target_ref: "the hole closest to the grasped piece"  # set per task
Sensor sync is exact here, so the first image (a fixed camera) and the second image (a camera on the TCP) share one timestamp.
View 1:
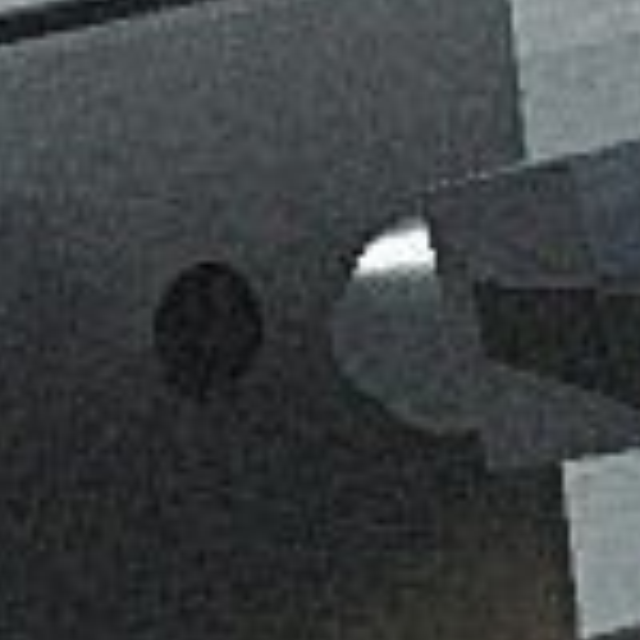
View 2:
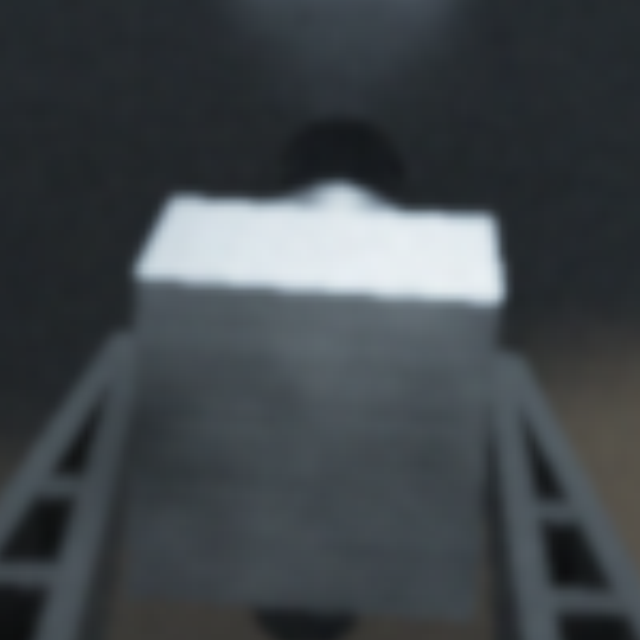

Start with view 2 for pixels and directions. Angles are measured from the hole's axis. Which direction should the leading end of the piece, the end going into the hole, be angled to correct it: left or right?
left

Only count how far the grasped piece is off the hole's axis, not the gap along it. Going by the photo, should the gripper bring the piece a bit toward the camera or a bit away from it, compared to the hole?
A bit away from the camera, 1.7 mm.

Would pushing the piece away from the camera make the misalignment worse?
No

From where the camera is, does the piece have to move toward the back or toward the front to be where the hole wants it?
back

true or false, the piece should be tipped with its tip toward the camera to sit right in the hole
true
